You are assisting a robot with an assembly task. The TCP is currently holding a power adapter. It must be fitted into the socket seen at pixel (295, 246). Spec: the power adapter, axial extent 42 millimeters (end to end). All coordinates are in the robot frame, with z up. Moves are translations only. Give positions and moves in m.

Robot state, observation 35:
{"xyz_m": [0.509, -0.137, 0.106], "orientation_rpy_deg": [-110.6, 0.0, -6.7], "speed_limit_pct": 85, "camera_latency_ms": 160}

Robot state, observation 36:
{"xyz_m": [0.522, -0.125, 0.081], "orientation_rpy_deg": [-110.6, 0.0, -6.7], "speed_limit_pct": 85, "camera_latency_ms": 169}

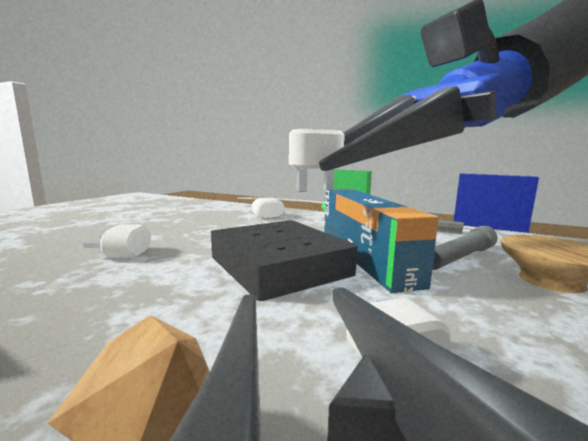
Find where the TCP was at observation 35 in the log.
[0.509, -0.137, 0.106]

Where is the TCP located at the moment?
[0.522, -0.125, 0.081]

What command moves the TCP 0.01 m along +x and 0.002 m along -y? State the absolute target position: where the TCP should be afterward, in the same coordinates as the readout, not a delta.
[0.532, -0.127, 0.081]
